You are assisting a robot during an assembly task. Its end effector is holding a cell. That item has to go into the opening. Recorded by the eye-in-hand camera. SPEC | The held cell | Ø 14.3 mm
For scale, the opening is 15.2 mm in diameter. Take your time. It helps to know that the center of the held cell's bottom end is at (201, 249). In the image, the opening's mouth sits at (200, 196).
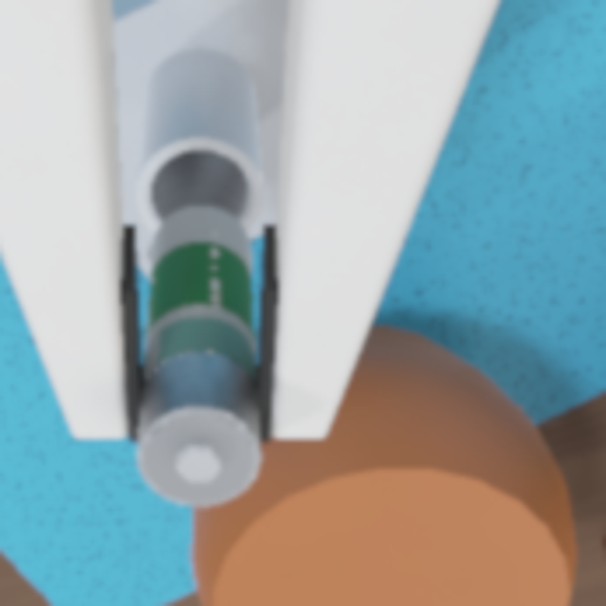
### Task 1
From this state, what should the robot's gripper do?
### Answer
It's lined up and straight, so push it straight in.
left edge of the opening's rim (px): (150, 196)
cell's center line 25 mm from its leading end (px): (200, 343)
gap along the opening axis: 16 mm
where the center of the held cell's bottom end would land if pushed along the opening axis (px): (201, 196)
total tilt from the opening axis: 1°
